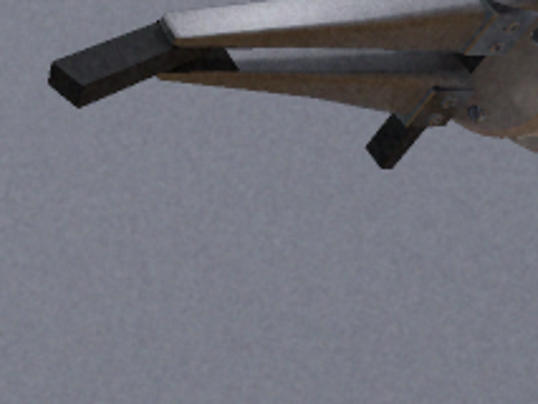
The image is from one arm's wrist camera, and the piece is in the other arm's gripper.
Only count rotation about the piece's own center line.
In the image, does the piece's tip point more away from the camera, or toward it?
toward

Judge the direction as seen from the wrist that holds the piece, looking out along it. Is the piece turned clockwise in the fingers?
yes
